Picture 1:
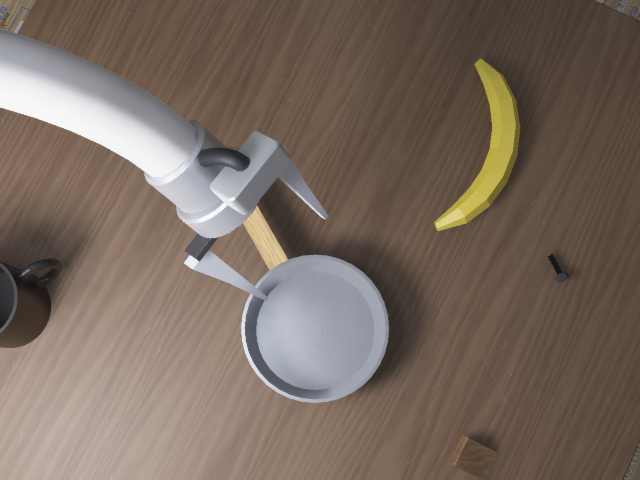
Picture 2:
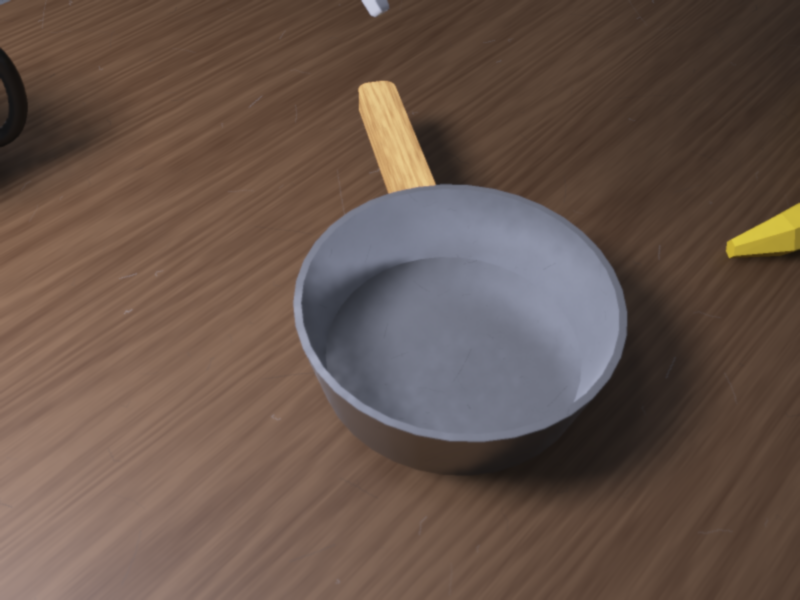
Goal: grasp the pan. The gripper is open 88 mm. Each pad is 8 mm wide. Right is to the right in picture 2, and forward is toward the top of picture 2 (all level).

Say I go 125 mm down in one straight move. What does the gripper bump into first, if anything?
Nothing
